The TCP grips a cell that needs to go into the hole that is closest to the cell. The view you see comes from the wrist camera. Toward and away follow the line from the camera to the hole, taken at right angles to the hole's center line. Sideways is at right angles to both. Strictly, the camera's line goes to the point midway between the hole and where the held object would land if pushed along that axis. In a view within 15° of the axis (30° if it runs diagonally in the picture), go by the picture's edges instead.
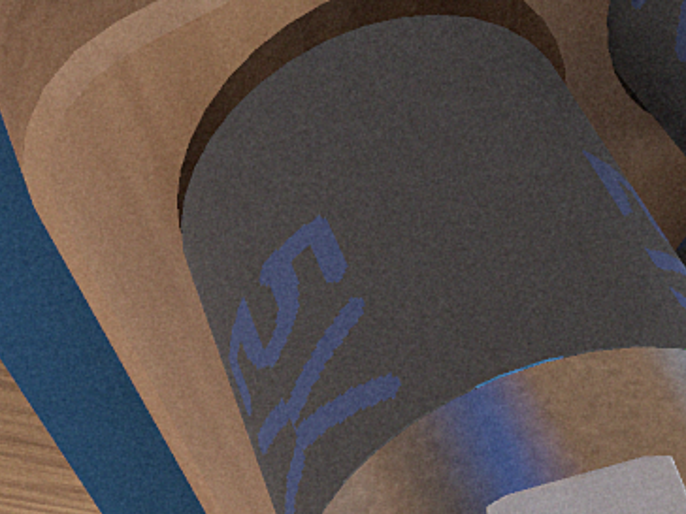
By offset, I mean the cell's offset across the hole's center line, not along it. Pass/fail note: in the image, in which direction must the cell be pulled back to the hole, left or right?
Right
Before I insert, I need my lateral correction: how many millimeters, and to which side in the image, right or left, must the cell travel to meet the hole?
1.0 mm, right
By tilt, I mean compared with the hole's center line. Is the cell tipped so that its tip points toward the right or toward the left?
Its tip points toward the right.
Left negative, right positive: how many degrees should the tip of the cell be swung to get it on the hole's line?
-3°
